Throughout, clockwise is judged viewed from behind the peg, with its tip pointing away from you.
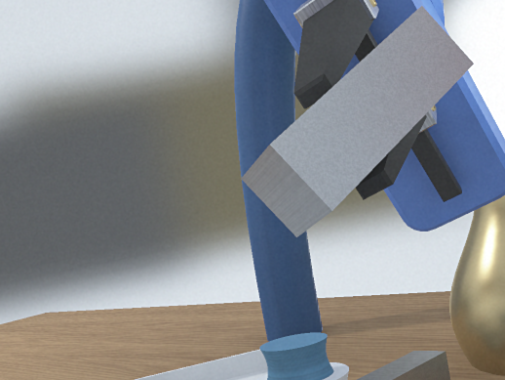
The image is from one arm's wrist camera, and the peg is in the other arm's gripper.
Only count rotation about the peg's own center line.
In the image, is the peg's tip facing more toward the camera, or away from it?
Toward

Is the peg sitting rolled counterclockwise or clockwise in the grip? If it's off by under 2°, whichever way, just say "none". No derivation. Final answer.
Clockwise

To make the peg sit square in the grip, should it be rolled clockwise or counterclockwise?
Counterclockwise
